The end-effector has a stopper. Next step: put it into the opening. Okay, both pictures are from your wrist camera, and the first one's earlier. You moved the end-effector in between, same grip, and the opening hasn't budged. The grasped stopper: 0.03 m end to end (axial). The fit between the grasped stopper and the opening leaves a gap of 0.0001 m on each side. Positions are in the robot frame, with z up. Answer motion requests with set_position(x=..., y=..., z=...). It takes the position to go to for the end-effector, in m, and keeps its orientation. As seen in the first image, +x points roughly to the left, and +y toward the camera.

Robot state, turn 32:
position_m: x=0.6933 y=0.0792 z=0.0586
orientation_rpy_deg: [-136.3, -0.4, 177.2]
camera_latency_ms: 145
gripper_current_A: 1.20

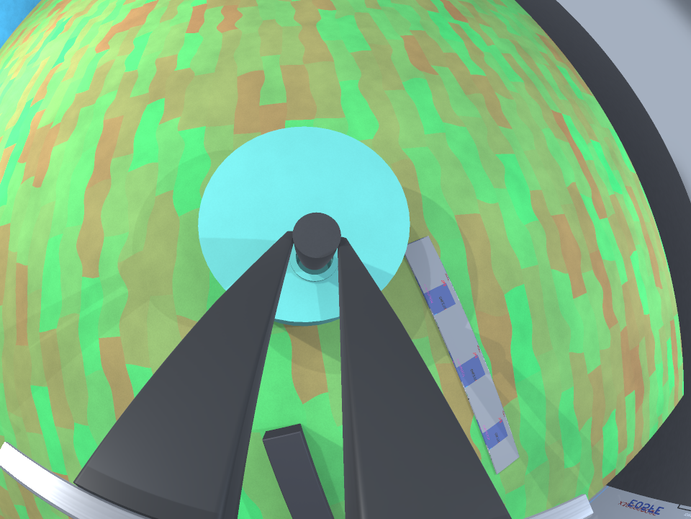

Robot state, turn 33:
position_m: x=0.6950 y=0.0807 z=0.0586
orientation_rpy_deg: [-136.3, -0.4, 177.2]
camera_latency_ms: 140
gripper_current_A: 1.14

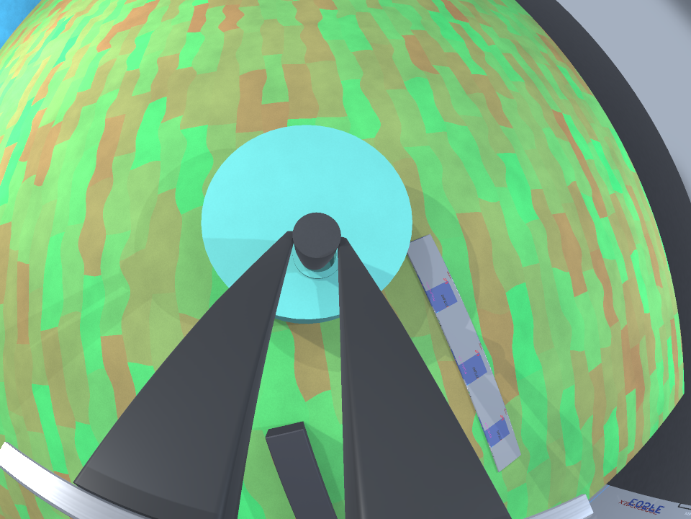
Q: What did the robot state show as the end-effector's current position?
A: x=0.6950 y=0.0807 z=0.0586
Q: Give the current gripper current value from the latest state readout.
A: 1.14 A
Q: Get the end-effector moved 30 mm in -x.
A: set_position(x=0.6650, y=0.0807, z=0.0586)
